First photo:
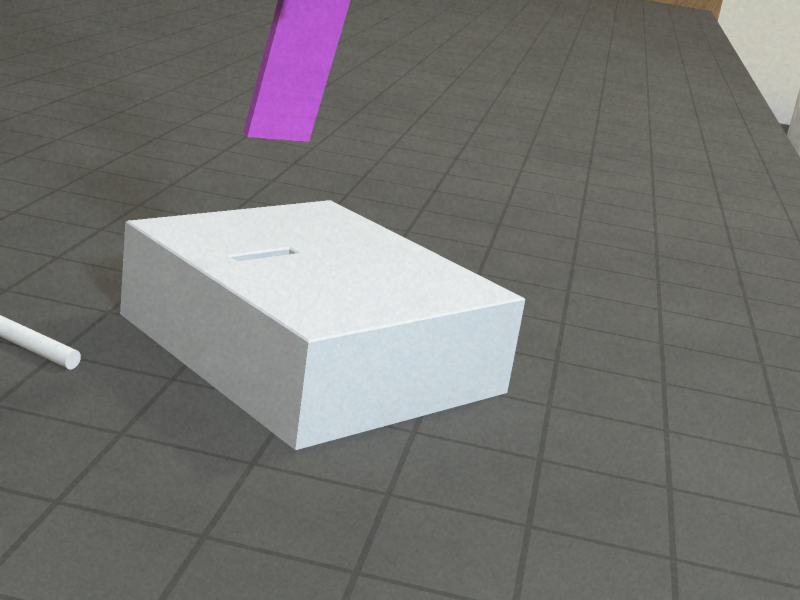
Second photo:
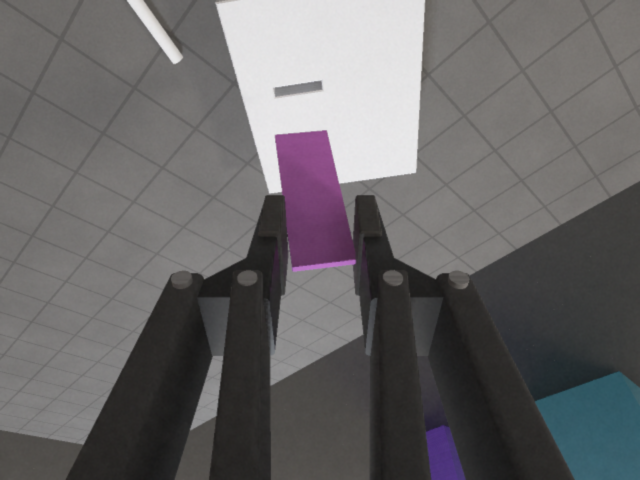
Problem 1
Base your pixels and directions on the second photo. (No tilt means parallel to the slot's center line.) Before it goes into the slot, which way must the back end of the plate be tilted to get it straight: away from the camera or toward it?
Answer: The back end must be tilted 10.2° toward the camera.
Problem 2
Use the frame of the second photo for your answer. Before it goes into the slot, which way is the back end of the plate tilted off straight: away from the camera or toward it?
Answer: The back end is tilted 10.2° away from the camera.
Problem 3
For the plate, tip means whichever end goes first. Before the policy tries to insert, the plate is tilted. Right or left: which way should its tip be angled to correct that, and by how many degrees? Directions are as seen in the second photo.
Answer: Right, 4.5 degrees
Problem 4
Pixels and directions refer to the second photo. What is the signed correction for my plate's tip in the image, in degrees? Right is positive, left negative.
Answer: 4.5°
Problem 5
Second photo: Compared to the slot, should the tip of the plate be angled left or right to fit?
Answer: Right.
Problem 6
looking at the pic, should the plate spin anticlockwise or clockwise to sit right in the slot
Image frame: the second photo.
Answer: anticlockwise
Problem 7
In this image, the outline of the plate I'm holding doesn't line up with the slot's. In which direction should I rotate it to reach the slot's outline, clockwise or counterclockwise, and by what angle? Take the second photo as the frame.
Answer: Counterclockwise, 7.5°.
